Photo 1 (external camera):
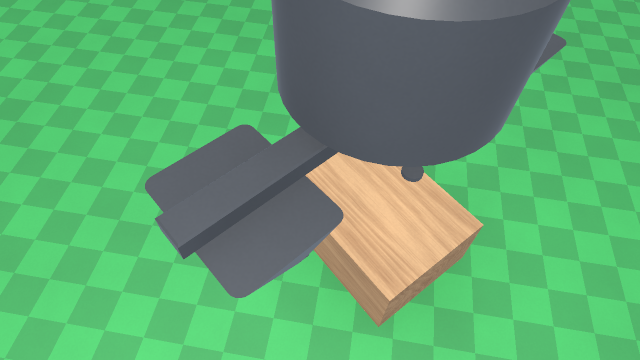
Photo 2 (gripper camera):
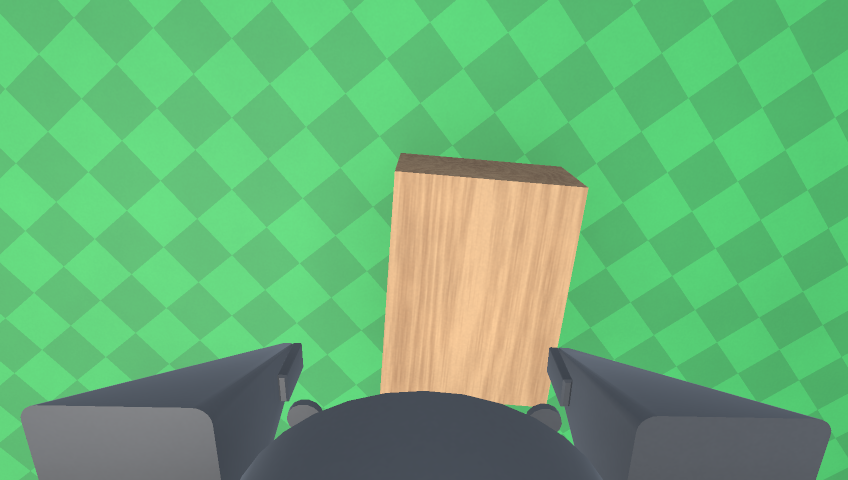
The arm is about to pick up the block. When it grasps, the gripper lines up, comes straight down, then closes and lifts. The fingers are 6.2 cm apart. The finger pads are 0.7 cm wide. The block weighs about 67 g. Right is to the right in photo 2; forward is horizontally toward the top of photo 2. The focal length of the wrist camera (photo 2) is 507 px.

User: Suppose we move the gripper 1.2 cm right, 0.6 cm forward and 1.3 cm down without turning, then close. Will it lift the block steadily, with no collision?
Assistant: No

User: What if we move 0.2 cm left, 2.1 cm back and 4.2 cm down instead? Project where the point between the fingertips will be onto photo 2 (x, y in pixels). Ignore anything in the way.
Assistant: (421, 342)

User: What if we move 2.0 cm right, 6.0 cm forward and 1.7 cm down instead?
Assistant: (506, 107)

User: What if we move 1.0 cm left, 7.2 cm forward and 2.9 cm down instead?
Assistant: (387, 57)
